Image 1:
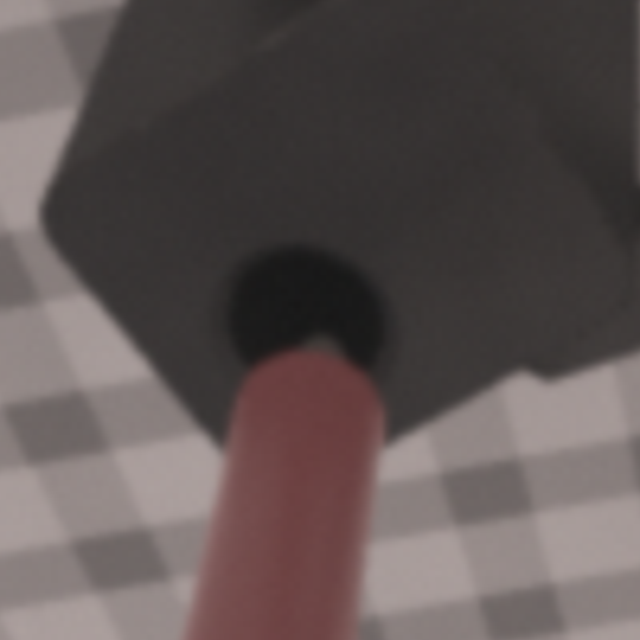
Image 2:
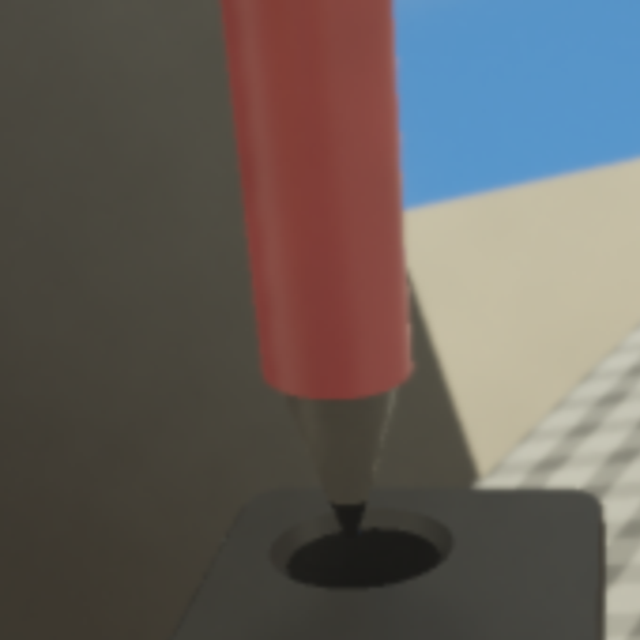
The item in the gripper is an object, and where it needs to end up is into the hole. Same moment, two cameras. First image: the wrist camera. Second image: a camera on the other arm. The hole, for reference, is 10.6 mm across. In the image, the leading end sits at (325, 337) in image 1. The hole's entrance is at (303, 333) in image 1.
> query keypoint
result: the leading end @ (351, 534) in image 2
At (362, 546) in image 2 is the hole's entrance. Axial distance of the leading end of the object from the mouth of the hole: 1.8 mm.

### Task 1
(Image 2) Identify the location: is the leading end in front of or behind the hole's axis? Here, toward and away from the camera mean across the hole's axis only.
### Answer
in front
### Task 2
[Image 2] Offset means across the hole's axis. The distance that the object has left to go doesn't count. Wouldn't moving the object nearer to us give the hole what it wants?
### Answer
No
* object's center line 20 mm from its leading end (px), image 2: (327, 240)
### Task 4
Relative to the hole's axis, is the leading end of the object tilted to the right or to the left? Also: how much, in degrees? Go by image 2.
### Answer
1.4° left
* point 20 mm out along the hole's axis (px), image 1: (266, 497)
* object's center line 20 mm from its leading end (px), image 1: (298, 485)
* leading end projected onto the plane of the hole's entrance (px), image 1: (328, 323)
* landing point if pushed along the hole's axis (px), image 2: (353, 558)
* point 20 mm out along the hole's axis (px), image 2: (331, 256)
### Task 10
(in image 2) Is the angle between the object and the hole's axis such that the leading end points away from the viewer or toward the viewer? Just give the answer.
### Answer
away
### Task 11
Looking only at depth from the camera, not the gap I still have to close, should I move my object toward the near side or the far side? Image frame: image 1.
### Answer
Toward the far side.
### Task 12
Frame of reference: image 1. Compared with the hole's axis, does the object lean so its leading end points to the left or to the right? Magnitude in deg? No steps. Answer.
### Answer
0.7° left
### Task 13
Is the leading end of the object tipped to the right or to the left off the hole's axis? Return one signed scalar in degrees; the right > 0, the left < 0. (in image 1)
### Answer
-0.7
